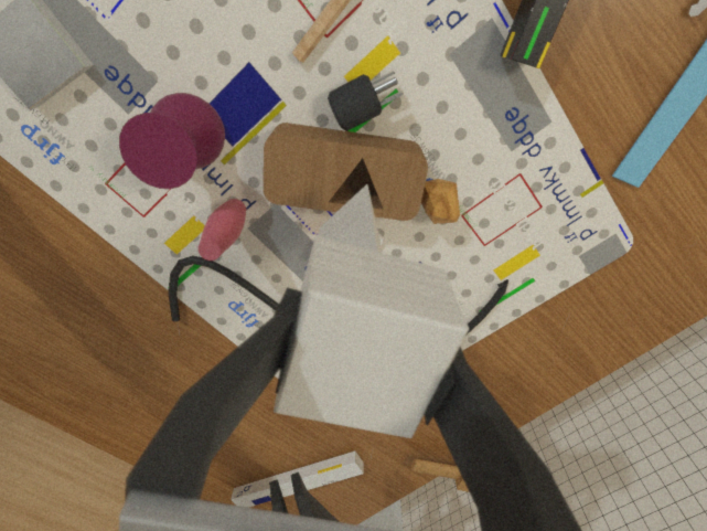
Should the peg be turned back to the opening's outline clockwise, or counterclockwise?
counterclockwise

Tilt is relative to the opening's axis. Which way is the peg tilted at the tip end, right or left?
Left

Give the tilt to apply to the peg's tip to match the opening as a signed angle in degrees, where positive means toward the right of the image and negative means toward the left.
+1.8°

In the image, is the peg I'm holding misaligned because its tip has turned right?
No

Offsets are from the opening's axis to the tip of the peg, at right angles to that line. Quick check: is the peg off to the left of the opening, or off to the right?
It's off to the left.
